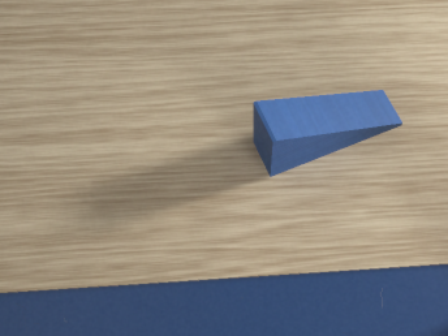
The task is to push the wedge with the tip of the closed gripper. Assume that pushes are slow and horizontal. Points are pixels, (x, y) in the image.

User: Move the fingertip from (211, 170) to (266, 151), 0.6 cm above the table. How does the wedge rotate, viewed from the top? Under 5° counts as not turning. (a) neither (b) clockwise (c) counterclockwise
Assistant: a
